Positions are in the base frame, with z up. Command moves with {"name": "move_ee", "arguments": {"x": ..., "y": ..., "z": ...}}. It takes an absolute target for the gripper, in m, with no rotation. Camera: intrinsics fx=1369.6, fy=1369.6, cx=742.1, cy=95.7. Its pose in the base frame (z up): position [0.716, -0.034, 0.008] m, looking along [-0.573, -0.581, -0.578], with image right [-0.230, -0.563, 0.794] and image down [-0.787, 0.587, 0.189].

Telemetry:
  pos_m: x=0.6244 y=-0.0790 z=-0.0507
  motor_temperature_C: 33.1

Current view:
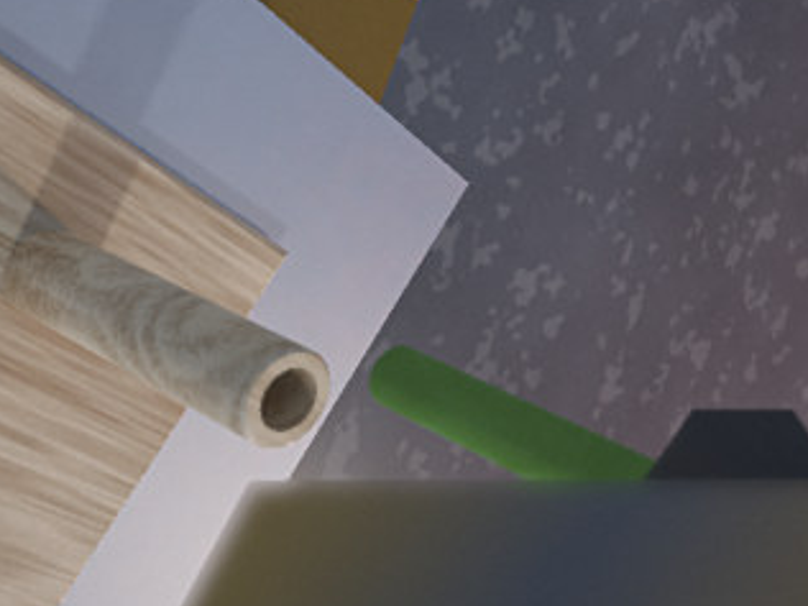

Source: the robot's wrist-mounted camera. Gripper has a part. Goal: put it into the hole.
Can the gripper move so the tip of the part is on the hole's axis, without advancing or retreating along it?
{"name": "move_ee", "arguments": {"x": 0.6277, "y": -0.0705, "z": -0.0507}}
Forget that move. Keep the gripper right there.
{"name": "move_ee", "arguments": {"x": 0.6244, "y": -0.0790, "z": -0.0507}}
